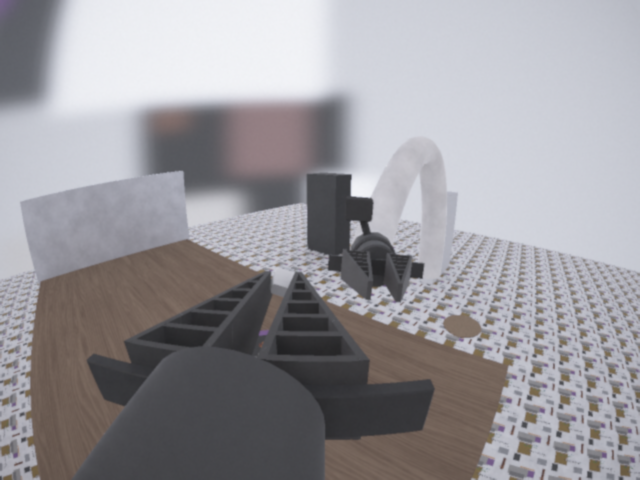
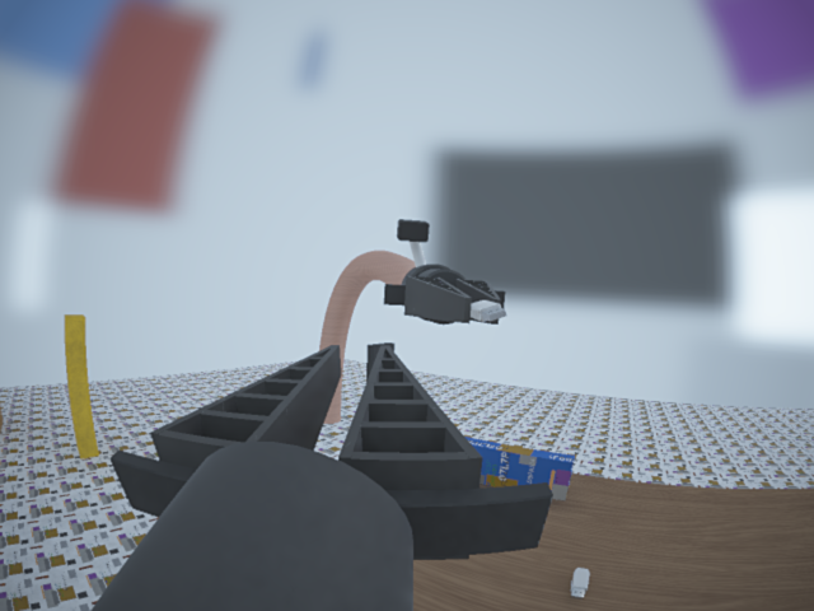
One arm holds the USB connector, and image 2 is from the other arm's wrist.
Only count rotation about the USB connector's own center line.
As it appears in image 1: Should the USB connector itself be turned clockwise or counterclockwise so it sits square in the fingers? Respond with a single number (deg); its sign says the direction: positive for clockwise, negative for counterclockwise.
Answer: -19
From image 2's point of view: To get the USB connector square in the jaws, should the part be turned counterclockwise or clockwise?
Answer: Clockwise
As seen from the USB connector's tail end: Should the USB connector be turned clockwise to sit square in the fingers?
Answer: No
